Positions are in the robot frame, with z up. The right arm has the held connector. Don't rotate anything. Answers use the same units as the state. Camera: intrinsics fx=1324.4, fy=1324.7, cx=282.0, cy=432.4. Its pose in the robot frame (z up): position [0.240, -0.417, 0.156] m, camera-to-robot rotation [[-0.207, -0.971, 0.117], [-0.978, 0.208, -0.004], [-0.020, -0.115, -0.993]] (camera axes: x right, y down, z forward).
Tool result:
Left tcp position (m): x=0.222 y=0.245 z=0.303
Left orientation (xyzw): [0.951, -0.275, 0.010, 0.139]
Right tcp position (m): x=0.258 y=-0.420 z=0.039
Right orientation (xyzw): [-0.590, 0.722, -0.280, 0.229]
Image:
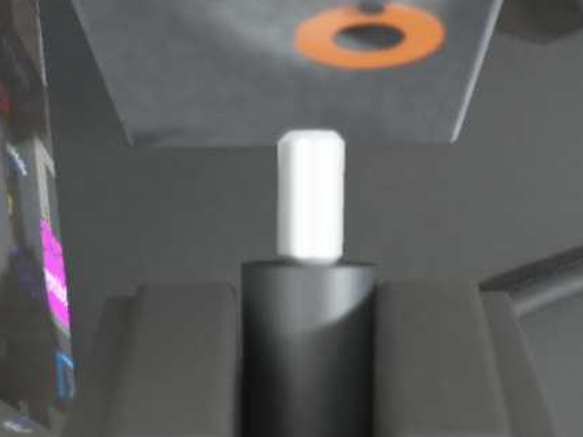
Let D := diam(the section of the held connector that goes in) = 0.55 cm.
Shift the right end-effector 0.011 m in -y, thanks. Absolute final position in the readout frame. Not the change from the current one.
x=0.258 y=-0.431 z=0.039

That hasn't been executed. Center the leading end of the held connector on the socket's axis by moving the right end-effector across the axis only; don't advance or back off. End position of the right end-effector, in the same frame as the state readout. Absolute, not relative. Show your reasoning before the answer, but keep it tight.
Now at x=0.258 y=-0.420 z=0.039
Move by x=-0.001 y=-0.004 z=0.011
x: 0.258 - 0.001 = 0.257
y: -0.420 - 0.004 = -0.424
z: 0.039 + 0.011 = 0.050
So: x=0.257 y=-0.424 z=0.050
